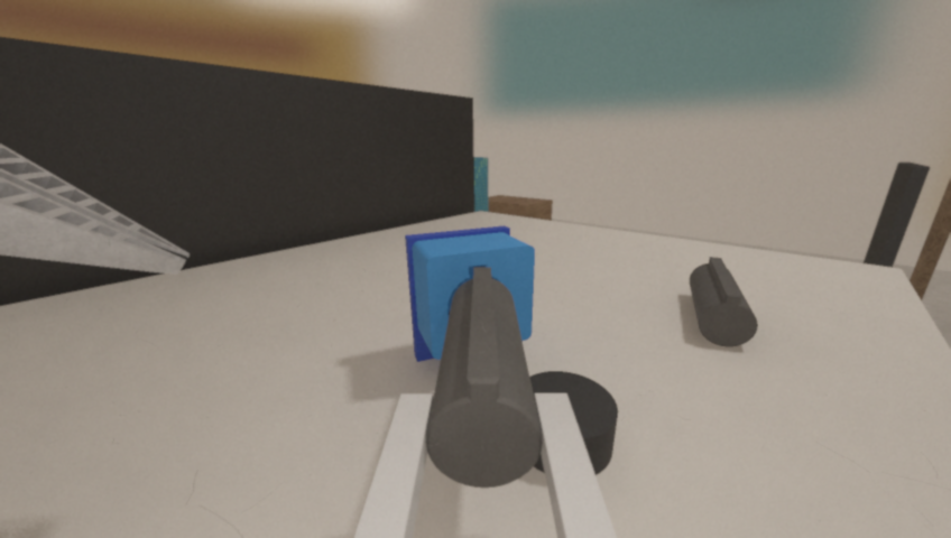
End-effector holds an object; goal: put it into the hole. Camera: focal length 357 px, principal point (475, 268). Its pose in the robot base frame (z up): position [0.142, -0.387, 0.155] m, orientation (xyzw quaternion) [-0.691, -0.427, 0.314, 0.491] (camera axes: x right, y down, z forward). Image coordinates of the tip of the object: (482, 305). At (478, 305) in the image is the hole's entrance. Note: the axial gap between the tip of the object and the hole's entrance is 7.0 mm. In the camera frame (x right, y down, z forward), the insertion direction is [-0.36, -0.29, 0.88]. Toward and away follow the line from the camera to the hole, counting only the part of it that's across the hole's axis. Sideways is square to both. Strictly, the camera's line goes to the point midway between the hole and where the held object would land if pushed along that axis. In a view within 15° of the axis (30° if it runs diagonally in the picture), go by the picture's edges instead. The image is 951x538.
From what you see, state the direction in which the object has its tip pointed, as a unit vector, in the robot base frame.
[-0.89, 0.45, 0.00]

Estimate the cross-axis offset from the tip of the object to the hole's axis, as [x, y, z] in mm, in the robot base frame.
[0.0, -0.2, -2.6]

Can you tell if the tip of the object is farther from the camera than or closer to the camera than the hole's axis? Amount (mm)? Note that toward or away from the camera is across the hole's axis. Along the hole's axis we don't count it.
Closer, 2 mm

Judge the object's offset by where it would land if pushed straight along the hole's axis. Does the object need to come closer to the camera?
No.
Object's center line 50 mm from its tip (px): (483, 348)
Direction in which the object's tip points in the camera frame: [0.02, -0.32, 0.95]
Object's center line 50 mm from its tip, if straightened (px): (520, 344)
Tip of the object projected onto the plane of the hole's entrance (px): (478, 301)
